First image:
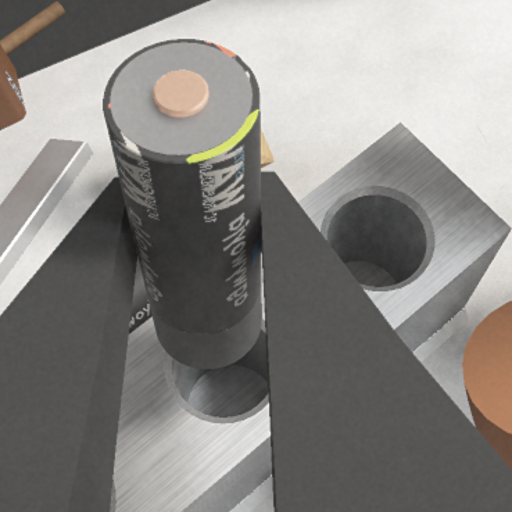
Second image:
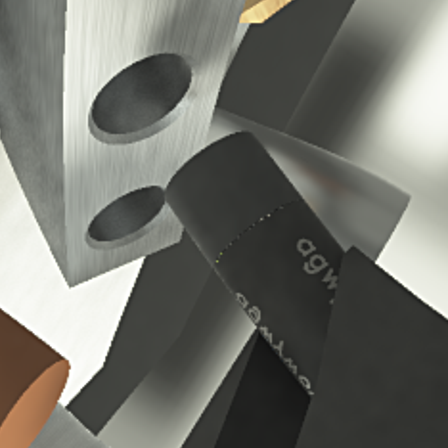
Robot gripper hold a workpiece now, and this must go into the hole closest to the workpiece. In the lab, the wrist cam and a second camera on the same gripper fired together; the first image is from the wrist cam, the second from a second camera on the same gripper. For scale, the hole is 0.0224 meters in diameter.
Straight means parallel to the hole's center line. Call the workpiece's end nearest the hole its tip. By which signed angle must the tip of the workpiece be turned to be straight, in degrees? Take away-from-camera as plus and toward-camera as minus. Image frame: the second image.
+7.0°

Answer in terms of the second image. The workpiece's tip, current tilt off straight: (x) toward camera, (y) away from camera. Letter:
x

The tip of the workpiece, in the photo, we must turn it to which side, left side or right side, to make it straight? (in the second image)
right

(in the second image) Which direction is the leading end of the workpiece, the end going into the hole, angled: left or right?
left

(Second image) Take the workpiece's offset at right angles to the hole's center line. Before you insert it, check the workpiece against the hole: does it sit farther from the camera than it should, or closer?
Farther

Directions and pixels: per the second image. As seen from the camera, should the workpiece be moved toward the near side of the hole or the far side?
near

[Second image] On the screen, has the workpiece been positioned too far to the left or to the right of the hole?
It has been positioned too far to the right.

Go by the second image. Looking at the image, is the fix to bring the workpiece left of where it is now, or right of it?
The fix is to bring it left.
